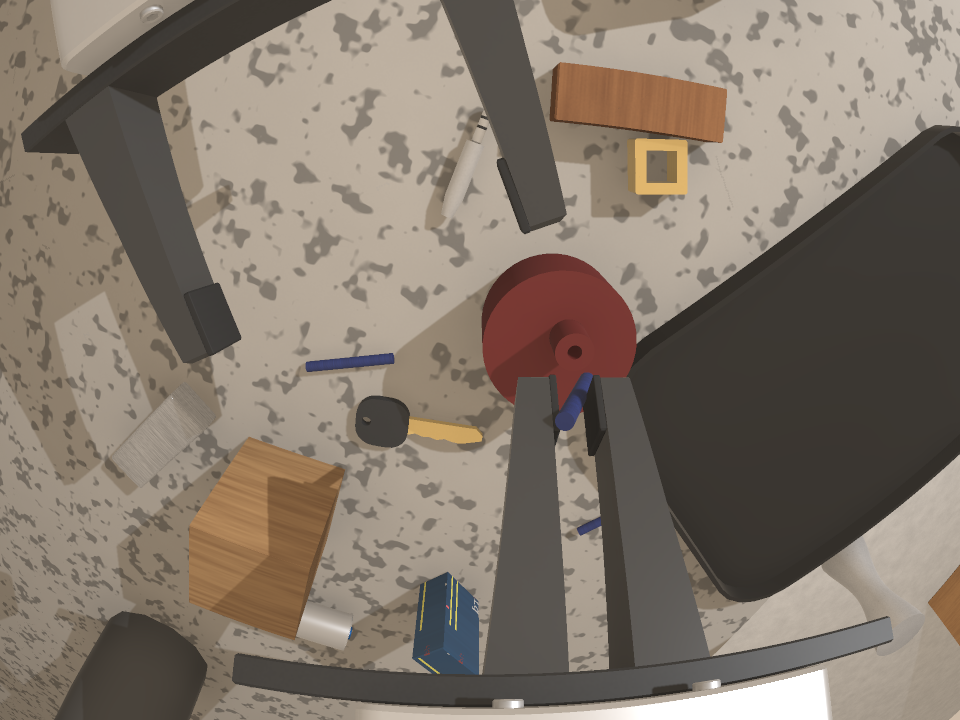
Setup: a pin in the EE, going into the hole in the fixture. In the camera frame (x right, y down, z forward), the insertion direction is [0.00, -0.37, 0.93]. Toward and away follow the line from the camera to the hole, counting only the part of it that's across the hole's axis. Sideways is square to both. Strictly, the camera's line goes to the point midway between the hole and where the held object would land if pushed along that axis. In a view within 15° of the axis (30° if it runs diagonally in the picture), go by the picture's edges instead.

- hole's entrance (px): x=574, y=352
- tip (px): x=586, y=379
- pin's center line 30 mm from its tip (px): x=568, y=414
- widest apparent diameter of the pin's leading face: 15 px
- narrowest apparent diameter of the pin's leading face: 15 px
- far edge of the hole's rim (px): x=577, y=358
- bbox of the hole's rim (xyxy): [567, 345, 582, 359]
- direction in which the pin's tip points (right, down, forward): [0.33, -0.20, 0.92]
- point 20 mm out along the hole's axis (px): x=587, y=380
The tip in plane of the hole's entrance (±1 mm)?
no
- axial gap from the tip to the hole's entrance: 20 mm
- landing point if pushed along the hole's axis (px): x=574, y=353
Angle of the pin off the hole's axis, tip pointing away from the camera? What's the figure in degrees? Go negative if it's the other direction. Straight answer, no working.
17
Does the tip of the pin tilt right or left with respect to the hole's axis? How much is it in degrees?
right, 13 degrees
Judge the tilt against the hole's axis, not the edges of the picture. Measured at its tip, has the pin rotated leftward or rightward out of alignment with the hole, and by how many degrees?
Rightward, 13°
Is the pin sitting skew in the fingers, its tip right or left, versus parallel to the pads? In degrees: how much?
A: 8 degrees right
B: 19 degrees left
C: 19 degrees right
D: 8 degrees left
C
